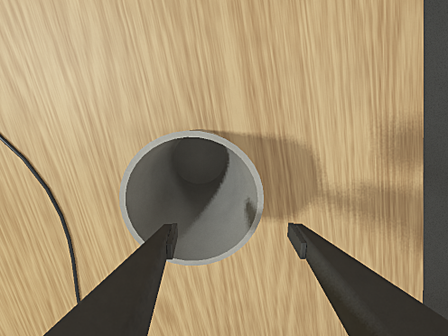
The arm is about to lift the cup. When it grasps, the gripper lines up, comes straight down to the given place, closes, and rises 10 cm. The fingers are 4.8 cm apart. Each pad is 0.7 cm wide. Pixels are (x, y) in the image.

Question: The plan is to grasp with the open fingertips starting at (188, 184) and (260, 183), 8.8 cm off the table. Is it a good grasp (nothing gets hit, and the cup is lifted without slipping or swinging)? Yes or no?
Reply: Yes
